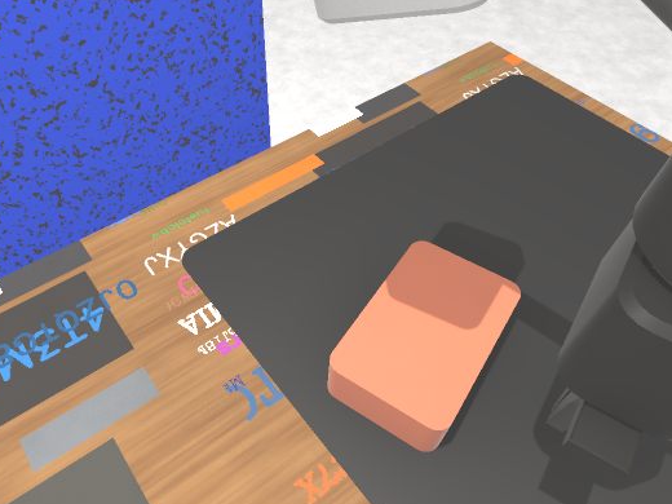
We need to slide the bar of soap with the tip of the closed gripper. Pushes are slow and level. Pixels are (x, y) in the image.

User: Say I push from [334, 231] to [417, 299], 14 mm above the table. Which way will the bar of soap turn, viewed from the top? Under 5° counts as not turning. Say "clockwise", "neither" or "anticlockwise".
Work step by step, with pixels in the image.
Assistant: In the image, it goes mostly right.
The center of mass is at [423, 338].
The push's line passes above the center of mass.
Pushing right, above the center of mass, turns it clockwise.
Answer: clockwise
